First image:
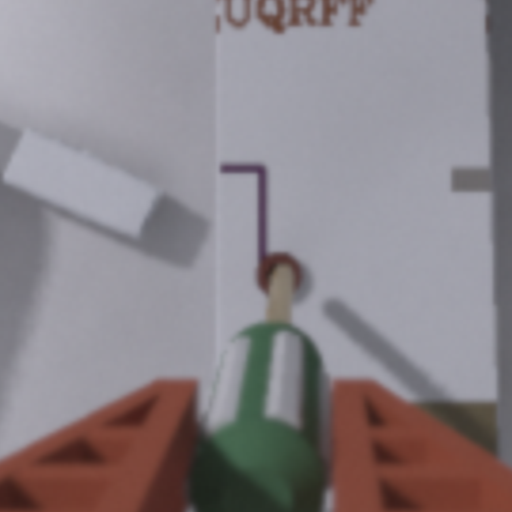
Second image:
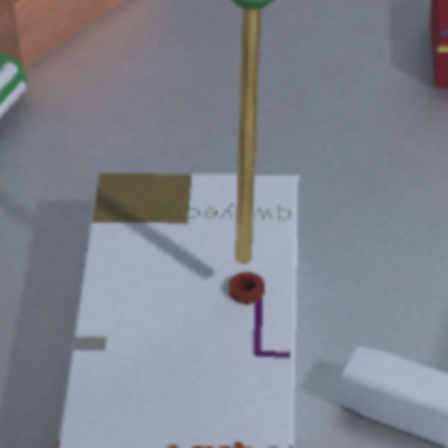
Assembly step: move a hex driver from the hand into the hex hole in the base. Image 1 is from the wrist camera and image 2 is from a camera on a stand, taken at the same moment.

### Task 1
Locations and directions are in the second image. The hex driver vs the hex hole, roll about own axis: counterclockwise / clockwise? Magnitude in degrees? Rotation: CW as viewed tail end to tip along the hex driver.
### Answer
Can't tell exactly from this view: probably between 27.0° clockwise and 13.0° counterclockwise. I'd look again from closer, or from another side.

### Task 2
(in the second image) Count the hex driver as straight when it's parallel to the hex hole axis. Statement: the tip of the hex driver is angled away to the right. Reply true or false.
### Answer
false

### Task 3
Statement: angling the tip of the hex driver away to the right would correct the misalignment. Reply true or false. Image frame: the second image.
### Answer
true

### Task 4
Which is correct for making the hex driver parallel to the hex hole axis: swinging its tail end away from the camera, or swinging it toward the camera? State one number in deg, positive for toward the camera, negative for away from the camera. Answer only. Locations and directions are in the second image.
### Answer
10.3

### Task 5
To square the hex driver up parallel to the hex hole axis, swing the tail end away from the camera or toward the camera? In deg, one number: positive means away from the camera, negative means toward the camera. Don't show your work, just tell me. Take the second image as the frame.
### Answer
-10.3

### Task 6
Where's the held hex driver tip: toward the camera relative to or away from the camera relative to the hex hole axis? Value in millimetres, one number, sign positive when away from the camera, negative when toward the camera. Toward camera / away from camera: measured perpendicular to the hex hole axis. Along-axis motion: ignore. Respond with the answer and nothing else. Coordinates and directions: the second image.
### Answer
0.1
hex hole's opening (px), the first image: (279,275)
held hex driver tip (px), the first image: (283,275)
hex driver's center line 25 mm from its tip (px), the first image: (279,308)
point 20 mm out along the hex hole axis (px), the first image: (280,275)
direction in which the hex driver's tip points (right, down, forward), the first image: [0.00, 0.00, 1.00]
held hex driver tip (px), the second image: (243,259)
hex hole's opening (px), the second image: (246,284)
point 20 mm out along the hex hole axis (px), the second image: (245,215)
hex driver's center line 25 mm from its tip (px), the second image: (246,156)
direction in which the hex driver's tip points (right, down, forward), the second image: [-0.02, 0.83, 0.56]
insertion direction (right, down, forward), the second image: [0.03, 0.71, 0.70]
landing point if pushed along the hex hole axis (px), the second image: (243,284)
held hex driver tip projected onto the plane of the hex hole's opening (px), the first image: (282,275)

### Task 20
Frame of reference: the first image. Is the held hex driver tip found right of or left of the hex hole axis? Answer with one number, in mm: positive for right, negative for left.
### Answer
0.6
